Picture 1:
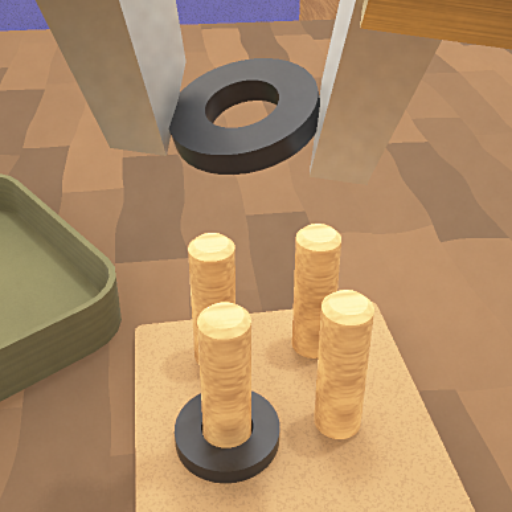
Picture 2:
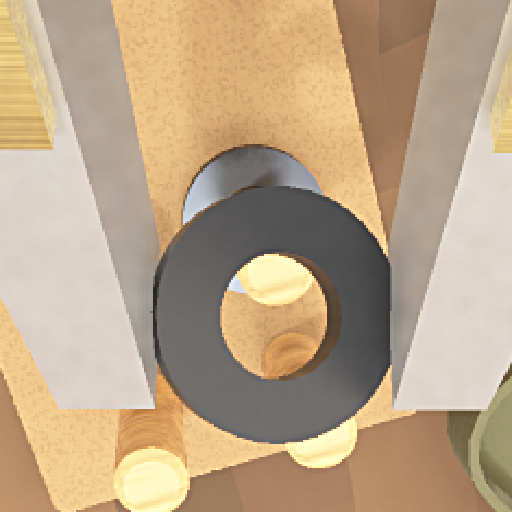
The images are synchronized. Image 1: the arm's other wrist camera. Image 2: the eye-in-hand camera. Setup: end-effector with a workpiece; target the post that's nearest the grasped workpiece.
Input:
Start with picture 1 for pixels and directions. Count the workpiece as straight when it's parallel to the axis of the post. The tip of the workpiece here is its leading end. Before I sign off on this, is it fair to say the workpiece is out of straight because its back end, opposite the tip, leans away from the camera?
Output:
No

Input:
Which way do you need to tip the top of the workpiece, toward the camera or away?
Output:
away

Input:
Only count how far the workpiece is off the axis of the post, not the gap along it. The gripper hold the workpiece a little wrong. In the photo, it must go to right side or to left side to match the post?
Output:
Left side

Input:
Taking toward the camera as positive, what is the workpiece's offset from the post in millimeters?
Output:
9.3 mm

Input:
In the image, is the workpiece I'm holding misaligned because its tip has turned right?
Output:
Yes

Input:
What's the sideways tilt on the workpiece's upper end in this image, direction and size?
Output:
Left, 13°

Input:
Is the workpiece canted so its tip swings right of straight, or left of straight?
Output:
Right
